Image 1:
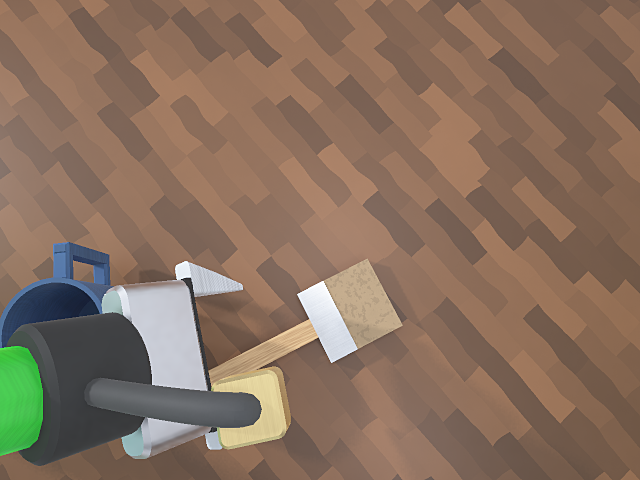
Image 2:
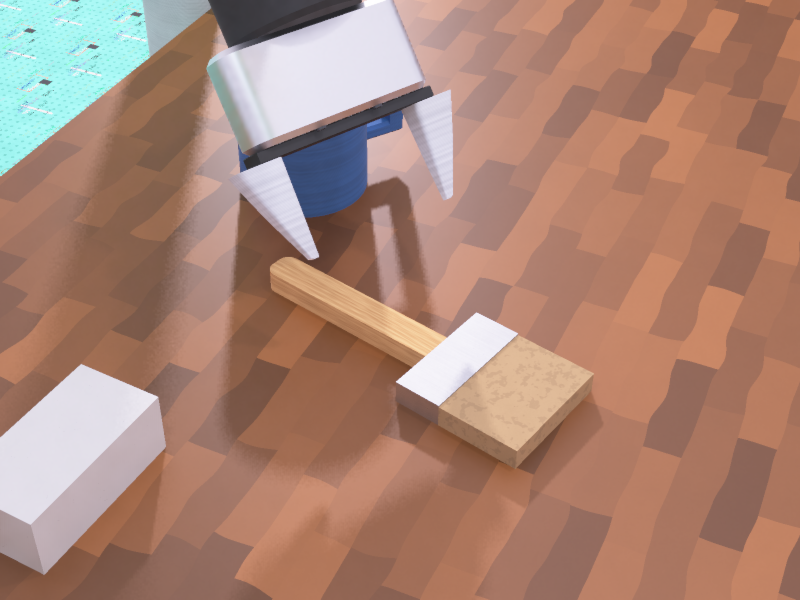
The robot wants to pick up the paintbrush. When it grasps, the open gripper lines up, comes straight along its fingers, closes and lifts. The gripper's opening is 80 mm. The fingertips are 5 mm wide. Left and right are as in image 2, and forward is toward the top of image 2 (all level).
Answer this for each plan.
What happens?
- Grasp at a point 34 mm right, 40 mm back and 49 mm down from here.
It's held firmly, and lifts cleanly.
